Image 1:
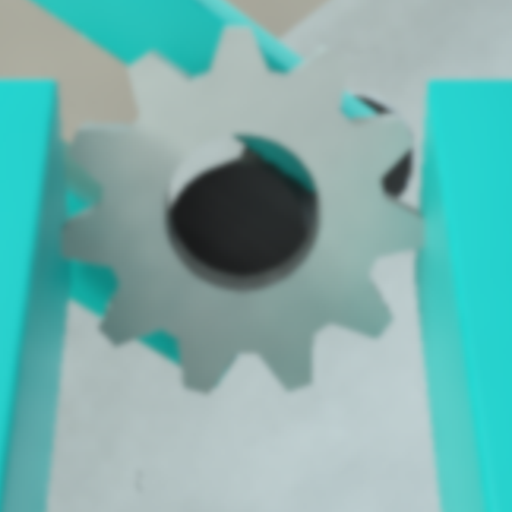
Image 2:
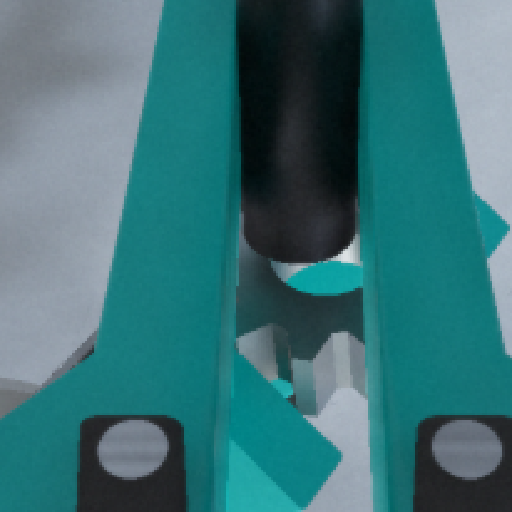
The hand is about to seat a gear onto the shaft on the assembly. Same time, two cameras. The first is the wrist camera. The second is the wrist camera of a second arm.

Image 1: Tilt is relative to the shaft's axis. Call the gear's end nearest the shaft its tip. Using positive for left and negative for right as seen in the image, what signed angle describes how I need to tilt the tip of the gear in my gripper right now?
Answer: -8.4°
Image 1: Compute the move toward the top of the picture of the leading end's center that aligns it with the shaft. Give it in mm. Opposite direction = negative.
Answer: -2.9
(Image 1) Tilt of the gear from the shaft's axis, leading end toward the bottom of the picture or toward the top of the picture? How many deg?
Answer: up, 1.1 deg
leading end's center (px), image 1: (242, 201)
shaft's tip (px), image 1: (235, 234)
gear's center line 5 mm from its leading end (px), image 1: (242, 208)
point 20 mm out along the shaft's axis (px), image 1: (194, 262)
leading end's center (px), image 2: (327, 249)
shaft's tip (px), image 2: (299, 226)
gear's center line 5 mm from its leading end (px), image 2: (330, 282)
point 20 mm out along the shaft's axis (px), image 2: (299, 371)
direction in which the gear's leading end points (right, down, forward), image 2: [-0.07, -0.80, -0.59]
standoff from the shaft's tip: 2.2 mm
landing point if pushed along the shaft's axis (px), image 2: (328, 232)
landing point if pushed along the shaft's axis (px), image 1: (246, 199)
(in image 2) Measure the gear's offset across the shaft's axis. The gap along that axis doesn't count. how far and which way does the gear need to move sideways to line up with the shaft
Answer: 3.0 mm left
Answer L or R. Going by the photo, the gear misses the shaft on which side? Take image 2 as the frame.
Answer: R
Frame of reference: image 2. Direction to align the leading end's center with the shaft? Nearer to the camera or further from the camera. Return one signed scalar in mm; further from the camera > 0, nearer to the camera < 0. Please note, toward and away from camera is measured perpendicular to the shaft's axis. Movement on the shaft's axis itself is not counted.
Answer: 0.8
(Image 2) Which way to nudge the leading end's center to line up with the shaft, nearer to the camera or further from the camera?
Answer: further
